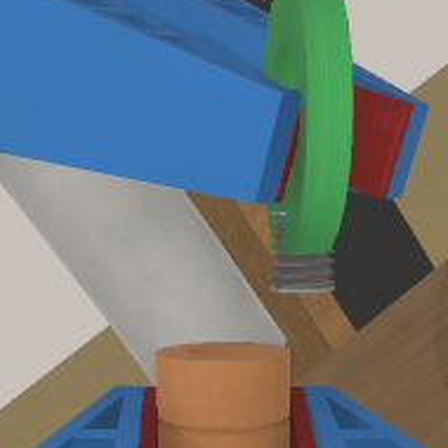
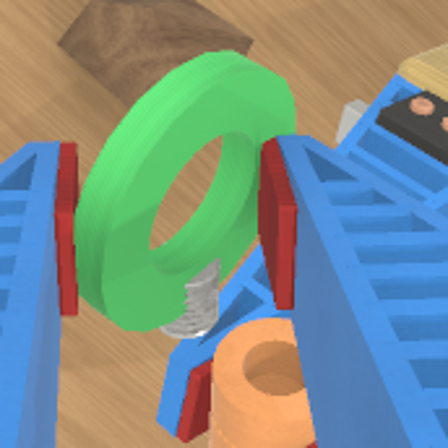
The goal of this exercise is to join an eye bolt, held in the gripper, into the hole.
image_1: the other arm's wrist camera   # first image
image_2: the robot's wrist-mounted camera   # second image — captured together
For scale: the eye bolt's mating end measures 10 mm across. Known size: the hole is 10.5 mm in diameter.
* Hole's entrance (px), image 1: x=222, y=350
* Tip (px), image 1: x=302, y=290
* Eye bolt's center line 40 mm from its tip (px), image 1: x=302, y=9
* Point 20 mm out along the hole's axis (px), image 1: x=221, y=210
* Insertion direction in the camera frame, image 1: [0.02, 0.98, 0.21]
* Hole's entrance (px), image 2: x=277, y=367
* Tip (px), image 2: x=184, y=315
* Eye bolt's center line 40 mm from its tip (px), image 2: x=189, y=107
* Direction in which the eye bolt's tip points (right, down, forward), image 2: [0.01, 0.71, 0.70]
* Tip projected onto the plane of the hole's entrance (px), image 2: x=184, y=348
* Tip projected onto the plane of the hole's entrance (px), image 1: x=301, y=342

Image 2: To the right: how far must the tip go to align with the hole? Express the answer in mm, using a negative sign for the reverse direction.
14.2

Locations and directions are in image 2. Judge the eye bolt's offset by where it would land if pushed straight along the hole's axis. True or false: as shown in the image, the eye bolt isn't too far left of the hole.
False

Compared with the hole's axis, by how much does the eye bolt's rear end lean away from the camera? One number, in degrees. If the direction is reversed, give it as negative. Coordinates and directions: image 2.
0.0

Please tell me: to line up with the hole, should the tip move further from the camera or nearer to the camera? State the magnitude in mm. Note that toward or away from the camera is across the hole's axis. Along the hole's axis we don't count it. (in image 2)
Nearer, 2.5 mm

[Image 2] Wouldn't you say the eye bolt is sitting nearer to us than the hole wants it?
No
